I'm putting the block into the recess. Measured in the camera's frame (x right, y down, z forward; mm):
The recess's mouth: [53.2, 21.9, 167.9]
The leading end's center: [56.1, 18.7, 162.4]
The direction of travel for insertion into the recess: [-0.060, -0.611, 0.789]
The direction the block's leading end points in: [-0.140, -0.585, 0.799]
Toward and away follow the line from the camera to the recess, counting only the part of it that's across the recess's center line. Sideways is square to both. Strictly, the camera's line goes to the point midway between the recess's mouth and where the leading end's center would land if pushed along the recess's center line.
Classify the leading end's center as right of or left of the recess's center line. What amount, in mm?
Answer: 5.2 mm right
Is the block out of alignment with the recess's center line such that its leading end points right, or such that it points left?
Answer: Left
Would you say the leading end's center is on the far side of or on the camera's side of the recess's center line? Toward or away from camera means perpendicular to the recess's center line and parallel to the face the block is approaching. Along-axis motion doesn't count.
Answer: Camera's side
